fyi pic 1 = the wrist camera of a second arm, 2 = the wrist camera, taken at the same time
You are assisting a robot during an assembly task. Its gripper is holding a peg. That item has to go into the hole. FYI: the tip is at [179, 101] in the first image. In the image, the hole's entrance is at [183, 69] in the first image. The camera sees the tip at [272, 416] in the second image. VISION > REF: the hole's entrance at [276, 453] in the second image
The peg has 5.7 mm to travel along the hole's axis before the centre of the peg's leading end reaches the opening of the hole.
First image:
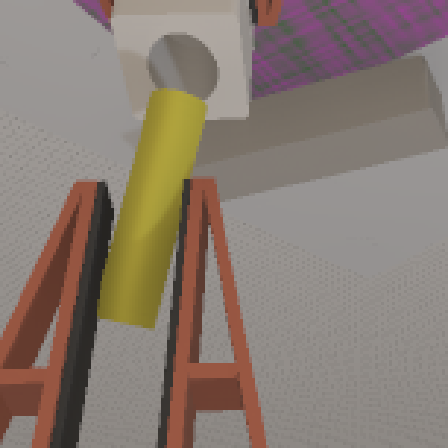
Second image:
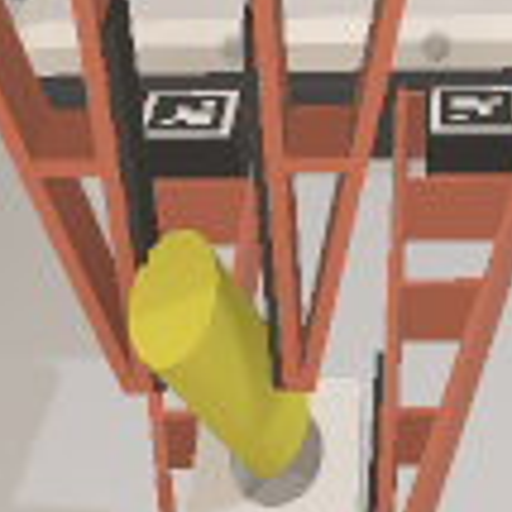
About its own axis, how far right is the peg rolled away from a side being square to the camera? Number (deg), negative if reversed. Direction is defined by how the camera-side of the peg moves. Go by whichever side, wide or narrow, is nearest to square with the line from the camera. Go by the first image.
-5.5
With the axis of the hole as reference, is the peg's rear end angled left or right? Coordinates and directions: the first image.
Left
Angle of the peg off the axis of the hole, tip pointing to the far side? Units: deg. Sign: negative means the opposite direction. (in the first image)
-25.9
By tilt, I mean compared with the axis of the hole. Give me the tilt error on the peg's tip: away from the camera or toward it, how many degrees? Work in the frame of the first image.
Toward the camera, 25.9°
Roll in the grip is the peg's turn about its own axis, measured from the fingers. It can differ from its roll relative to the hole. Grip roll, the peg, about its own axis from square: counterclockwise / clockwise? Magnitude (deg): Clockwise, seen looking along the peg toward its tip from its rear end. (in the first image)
5.9 deg clockwise
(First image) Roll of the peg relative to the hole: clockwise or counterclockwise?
Clockwise
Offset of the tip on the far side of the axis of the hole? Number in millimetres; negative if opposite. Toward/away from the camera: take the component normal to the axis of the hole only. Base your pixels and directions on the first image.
0
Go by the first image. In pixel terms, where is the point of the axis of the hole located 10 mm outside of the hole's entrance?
[176, 125]
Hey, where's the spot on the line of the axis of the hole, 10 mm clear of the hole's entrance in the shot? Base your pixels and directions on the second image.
[268, 385]
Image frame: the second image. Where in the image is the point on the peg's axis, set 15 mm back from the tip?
[226, 360]
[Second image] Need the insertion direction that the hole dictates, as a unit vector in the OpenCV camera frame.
[0.02, 0.78, 0.63]
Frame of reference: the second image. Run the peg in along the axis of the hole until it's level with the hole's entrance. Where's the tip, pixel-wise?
[276, 454]
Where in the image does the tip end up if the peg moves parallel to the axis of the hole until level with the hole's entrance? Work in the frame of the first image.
[183, 70]
